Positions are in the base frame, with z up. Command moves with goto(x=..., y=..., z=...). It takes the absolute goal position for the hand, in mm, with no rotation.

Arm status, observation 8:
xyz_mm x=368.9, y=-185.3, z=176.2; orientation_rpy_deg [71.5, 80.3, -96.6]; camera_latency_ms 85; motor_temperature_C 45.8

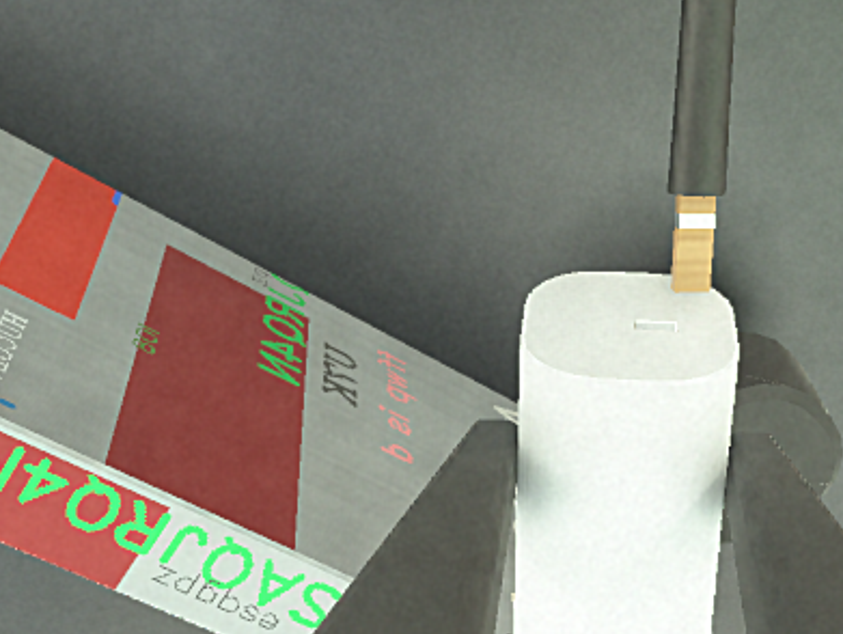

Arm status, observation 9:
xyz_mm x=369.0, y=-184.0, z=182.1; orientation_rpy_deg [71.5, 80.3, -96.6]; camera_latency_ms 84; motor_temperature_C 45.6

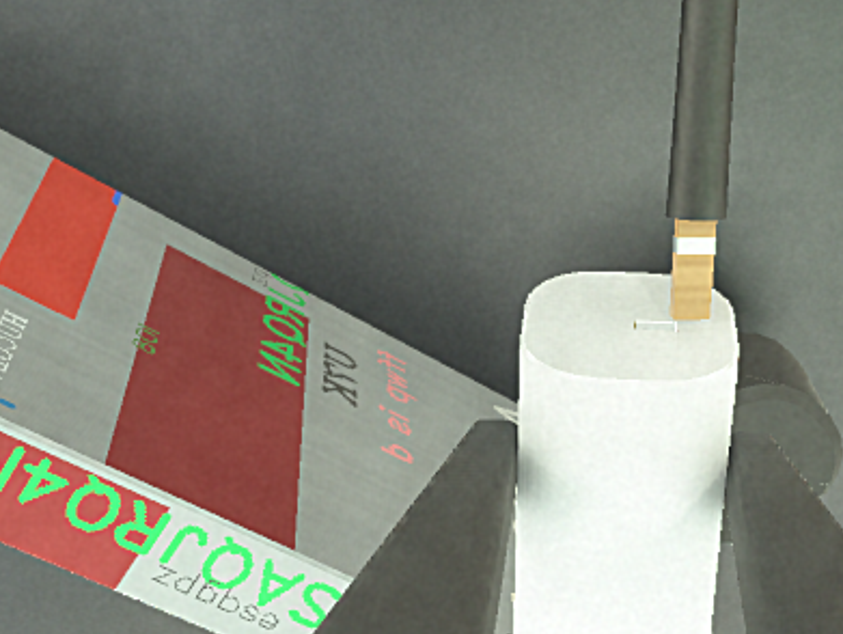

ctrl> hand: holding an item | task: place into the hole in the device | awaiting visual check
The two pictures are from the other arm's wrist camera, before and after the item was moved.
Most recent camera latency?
84 ms
